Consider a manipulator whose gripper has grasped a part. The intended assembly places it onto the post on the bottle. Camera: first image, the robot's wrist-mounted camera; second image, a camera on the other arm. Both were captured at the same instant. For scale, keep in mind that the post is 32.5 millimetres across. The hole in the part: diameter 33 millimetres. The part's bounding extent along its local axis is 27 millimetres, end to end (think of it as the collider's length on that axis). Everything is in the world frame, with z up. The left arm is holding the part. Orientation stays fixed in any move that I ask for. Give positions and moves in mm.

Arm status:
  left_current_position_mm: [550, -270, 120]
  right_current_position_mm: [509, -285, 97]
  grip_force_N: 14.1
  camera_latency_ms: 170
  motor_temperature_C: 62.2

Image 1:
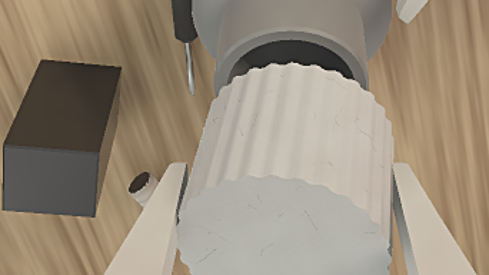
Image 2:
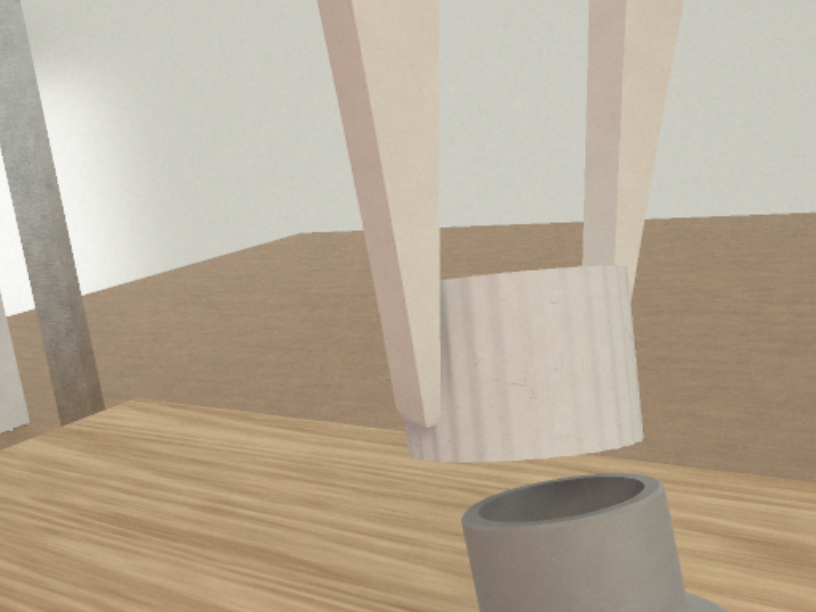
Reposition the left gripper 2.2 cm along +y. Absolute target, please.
[550, -248, 120]
